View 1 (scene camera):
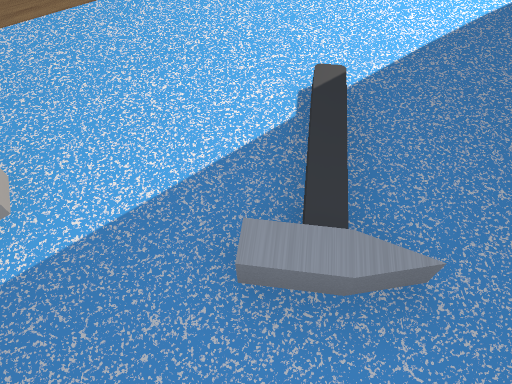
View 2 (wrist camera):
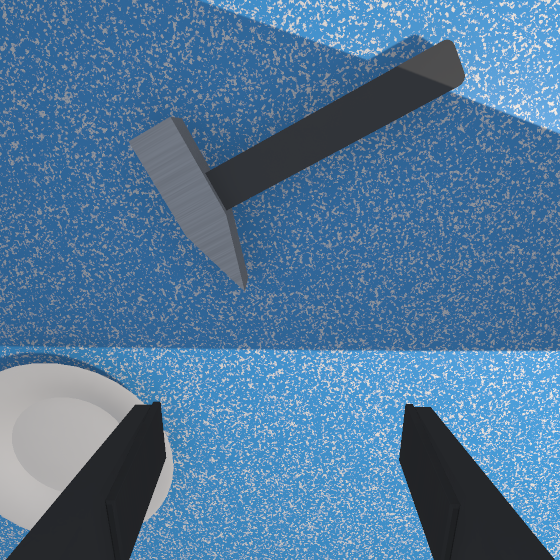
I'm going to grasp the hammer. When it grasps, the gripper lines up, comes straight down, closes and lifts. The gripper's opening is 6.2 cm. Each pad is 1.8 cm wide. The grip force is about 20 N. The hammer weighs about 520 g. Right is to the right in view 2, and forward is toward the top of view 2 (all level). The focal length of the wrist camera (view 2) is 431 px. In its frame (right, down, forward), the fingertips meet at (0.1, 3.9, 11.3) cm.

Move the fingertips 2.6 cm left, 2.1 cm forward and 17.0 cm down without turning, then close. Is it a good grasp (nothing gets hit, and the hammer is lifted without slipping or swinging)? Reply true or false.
false
